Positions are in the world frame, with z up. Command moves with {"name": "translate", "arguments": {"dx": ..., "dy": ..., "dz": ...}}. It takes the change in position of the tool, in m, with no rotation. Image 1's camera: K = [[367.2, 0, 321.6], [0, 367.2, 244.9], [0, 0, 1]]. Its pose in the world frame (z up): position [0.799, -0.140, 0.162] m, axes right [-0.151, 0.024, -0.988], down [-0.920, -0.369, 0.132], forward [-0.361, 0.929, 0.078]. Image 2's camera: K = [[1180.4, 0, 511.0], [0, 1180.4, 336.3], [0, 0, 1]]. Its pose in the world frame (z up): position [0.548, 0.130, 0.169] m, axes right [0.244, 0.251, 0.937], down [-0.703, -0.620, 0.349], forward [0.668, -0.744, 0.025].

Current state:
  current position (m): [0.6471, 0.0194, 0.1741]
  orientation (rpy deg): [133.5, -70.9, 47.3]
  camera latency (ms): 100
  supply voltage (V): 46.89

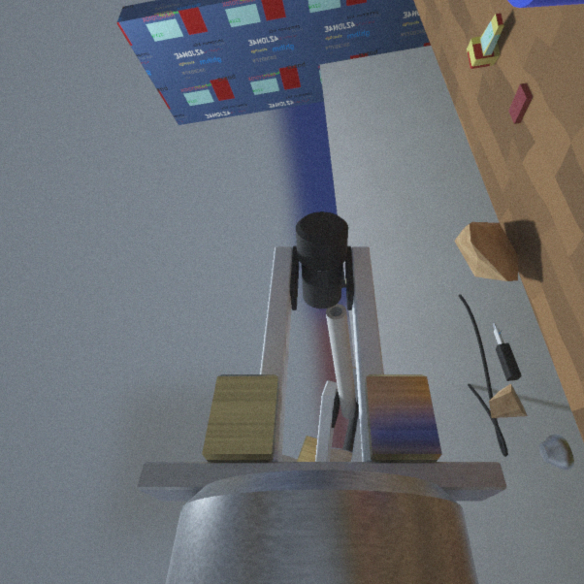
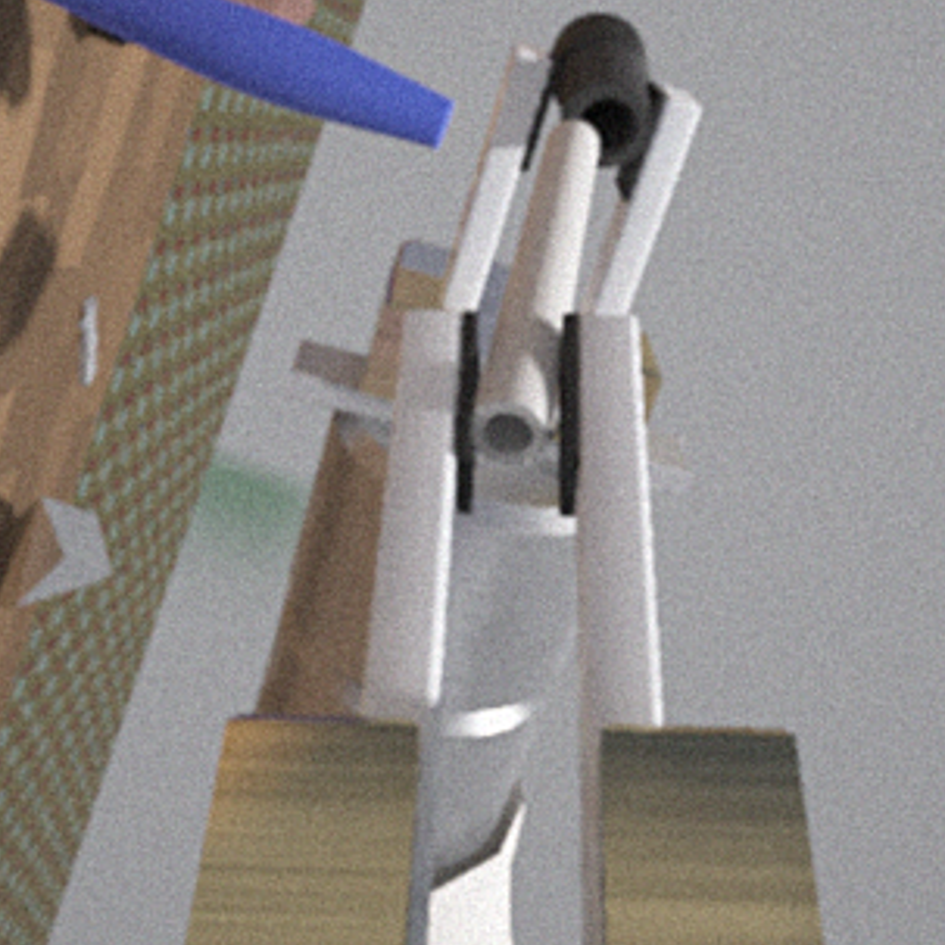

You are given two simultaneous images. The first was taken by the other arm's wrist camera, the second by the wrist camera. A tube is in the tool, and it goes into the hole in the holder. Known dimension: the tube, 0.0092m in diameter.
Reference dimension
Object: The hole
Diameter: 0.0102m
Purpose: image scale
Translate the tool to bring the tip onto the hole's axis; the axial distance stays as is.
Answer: {"name": "translate", "arguments": {"dx": 0.0014, "dy": 0.0014, "dz": 0.0061}}

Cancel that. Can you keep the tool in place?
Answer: {"name": "translate", "arguments": {"dx": 0.0000, "dy": 0.0000, "dz": 0.0000}}
